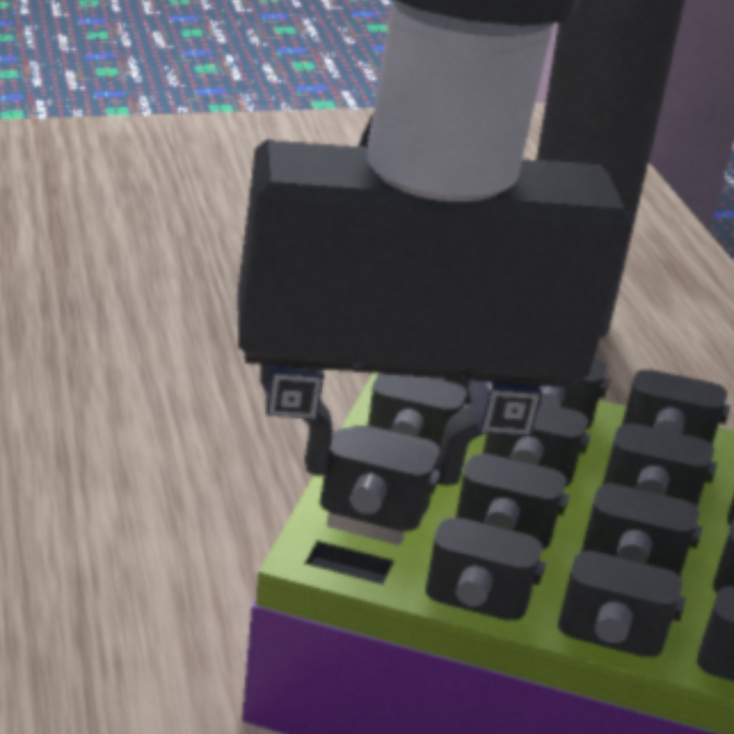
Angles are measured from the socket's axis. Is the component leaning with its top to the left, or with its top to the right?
Top to the right

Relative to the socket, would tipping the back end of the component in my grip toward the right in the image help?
No

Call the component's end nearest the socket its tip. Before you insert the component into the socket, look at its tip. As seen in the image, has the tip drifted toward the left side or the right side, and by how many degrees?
The left side, 3 degrees

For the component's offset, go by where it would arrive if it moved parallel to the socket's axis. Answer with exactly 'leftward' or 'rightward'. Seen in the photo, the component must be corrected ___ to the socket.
leftward

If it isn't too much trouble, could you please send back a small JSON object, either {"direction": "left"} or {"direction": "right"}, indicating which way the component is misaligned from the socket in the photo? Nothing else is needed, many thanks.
{"direction": "right"}

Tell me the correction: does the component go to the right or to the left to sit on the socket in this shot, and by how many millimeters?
To the left, 4.6 millimeters

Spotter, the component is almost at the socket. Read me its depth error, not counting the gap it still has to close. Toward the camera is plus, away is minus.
+4.1 mm

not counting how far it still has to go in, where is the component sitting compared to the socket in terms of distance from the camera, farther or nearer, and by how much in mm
nearer, 4.1 mm

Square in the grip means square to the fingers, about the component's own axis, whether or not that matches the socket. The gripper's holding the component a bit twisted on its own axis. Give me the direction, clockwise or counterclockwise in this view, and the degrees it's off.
Clockwise, 18°

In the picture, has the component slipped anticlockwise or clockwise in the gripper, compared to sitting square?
clockwise

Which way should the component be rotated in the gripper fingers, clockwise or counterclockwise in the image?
Counterclockwise
